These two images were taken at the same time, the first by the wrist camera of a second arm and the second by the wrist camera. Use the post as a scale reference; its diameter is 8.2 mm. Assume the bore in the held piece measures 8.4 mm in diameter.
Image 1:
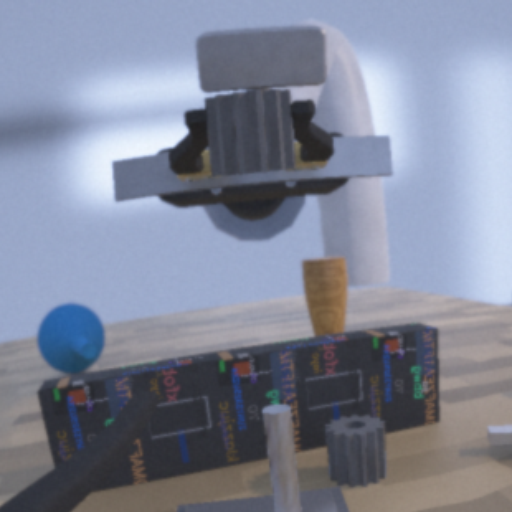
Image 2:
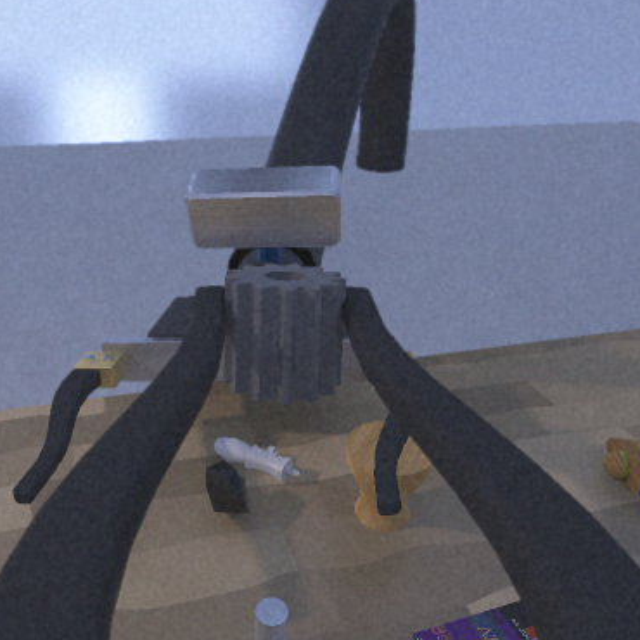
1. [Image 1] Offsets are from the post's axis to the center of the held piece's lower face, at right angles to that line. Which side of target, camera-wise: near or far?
Far.
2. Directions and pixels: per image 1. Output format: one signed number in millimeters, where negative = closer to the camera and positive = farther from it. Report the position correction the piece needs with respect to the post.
-1
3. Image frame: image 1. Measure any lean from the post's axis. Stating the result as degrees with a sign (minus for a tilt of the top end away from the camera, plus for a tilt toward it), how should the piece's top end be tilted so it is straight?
-10°
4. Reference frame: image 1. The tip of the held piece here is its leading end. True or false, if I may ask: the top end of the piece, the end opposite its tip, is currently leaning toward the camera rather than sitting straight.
True
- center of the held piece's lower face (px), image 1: (253, 171)
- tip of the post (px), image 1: (276, 408)
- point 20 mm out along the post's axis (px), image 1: (269, 341)
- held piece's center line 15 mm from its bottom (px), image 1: (249, 118)
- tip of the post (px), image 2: (271, 611)
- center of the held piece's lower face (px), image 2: (281, 380)
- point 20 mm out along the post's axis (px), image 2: (274, 551)
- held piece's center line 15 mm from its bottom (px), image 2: (284, 309)
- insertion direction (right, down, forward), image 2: [-0.01, 0.91, 0.41]
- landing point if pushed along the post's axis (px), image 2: (272, 616)
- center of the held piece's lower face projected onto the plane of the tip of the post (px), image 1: (275, 407)
